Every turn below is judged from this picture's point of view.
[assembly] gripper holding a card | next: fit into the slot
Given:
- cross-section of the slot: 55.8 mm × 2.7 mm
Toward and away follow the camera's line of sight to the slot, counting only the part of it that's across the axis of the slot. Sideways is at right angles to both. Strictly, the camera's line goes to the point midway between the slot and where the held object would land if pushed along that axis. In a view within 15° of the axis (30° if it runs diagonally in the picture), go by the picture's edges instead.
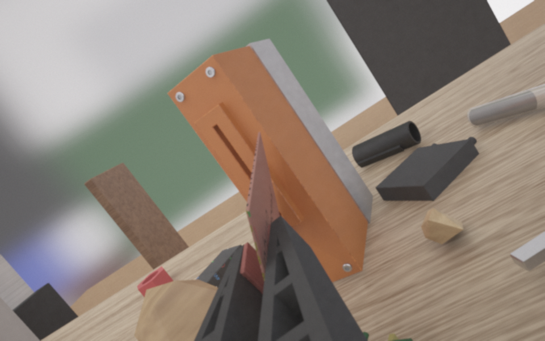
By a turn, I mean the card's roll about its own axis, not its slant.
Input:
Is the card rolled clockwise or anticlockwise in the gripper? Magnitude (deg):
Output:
28.8° clockwise

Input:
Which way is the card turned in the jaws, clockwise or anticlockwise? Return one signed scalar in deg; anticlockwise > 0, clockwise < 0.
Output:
-28.8
